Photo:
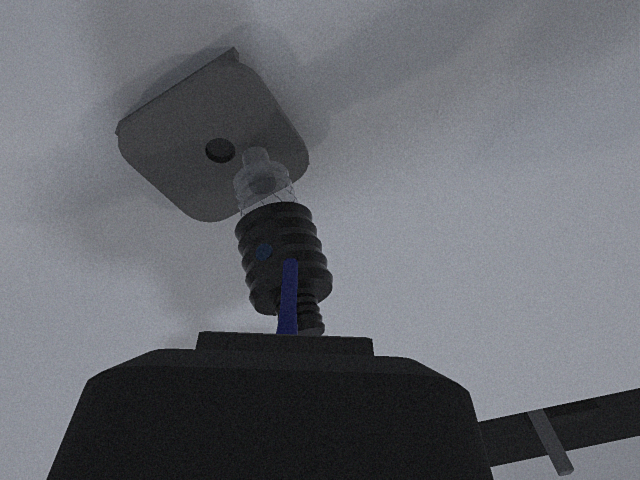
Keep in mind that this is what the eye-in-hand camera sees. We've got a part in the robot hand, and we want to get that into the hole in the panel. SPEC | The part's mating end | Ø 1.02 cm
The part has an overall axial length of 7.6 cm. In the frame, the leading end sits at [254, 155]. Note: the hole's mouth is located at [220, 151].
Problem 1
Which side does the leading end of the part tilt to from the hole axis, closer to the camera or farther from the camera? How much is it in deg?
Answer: Closer, 13°
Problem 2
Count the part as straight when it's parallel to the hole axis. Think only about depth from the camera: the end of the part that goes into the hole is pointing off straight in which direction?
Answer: Toward the camera
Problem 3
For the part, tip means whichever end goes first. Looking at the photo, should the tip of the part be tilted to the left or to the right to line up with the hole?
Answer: To the right.
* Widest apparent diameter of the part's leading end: 25 px
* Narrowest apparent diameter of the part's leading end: 17 px
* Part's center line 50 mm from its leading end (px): [284, 263]
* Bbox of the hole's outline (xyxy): [205, 138, 234, 162]
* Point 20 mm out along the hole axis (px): [219, 181]
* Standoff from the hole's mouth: 3.4 mm
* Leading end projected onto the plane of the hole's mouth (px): [254, 150]
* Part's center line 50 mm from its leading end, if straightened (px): [261, 245]
